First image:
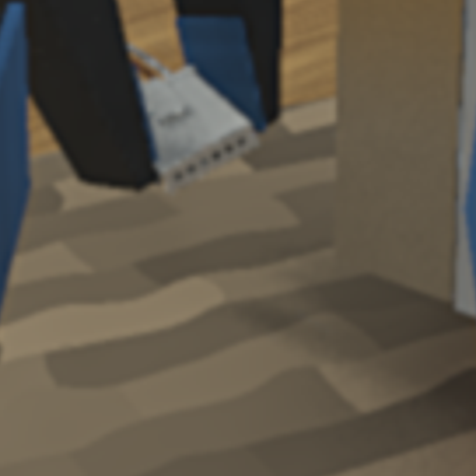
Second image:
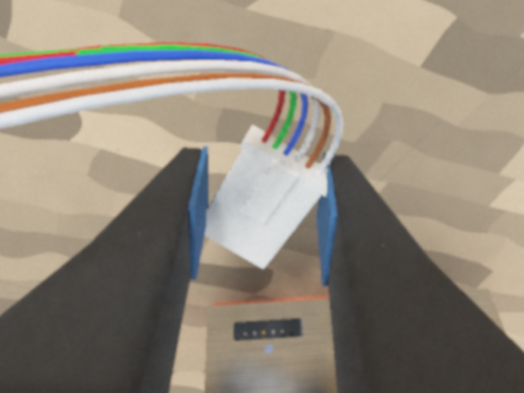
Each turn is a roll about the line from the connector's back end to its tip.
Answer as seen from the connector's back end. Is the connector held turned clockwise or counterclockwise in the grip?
clockwise
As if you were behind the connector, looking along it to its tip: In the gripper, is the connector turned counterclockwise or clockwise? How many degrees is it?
clockwise, 16°
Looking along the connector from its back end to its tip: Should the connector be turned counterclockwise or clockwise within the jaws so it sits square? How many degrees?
counterclockwise, 16°
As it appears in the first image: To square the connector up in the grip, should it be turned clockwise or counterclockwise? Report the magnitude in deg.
clockwise, 16°
